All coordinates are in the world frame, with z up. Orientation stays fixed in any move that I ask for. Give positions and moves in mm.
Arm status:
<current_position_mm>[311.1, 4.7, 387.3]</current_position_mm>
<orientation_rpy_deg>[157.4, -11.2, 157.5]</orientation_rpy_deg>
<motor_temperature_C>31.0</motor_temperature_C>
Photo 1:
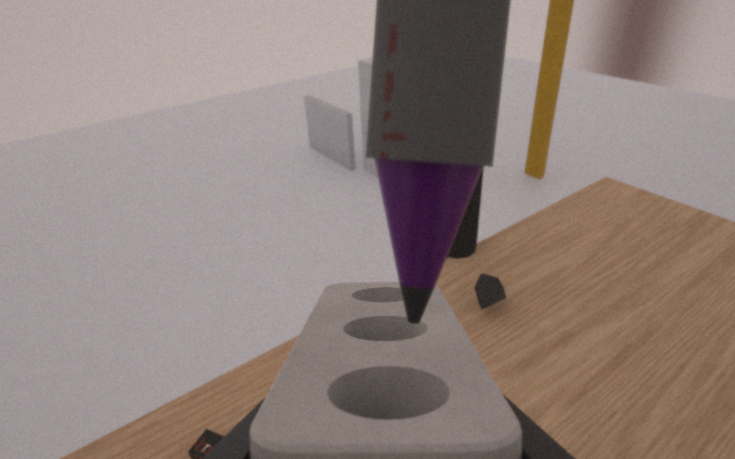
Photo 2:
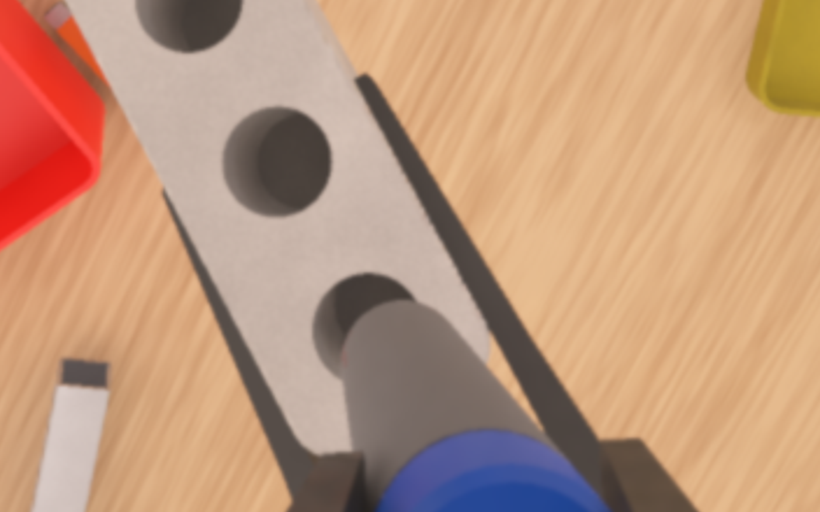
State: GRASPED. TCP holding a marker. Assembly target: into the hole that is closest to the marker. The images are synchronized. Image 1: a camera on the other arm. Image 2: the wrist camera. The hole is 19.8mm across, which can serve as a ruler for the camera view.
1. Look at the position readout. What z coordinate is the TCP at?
387.3 mm

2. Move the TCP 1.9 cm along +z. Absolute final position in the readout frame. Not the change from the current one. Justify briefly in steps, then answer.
Now at [311.1, 4.7, 387.3]
Move by [0.0, 0.0, 19.0]
x: 311.1 + 0.0 = 311.1
y: 4.7 + 0.0 = 4.7
z: 387.3 + 19.0 = 406.3
So: [311.1, 4.7, 406.3]
